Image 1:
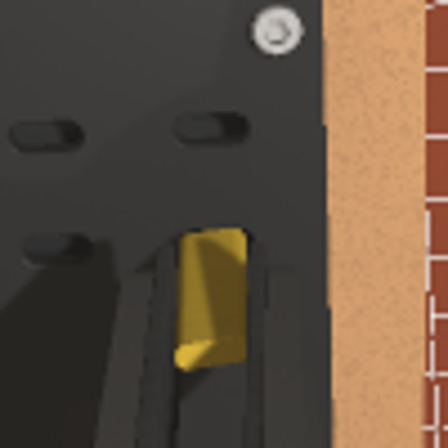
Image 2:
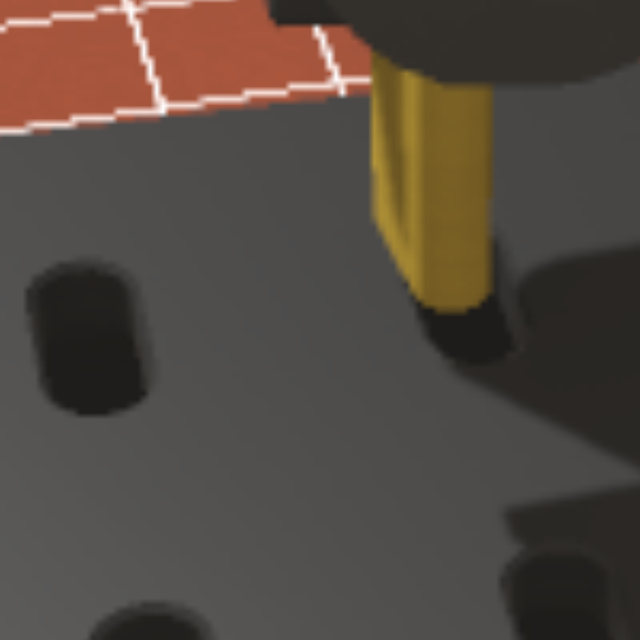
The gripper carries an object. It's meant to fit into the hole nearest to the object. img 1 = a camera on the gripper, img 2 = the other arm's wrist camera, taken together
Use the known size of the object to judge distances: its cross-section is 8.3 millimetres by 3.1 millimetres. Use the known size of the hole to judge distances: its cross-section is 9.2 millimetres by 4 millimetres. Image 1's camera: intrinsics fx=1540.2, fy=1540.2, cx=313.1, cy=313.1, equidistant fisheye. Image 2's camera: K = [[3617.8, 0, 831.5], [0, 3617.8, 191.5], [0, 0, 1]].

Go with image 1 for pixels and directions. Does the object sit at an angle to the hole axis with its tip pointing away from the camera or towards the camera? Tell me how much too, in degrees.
0°

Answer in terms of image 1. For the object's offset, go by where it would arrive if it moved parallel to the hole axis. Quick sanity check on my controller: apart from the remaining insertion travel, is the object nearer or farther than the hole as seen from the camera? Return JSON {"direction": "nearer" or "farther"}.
{"direction": "nearer"}

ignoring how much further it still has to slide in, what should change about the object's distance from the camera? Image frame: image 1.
make it farther

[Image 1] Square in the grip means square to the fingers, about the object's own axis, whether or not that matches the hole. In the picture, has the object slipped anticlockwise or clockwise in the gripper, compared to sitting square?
anticlockwise

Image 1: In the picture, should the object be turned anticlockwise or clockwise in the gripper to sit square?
clockwise

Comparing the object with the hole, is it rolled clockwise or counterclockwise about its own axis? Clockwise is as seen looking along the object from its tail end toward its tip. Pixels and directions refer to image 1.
counterclockwise
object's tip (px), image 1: (212, 241)
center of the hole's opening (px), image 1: (217, 244)
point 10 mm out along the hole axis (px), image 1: (214, 278)
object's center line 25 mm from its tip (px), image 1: (212, 335)
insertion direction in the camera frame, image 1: [-0.02, -0.45, 0.90]
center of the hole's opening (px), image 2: (465, 286)
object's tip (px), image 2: (431, 253)
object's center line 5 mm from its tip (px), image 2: (430, 152)
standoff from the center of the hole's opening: 2.4 mm
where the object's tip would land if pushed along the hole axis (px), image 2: (431, 299)
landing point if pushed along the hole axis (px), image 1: (212, 233)
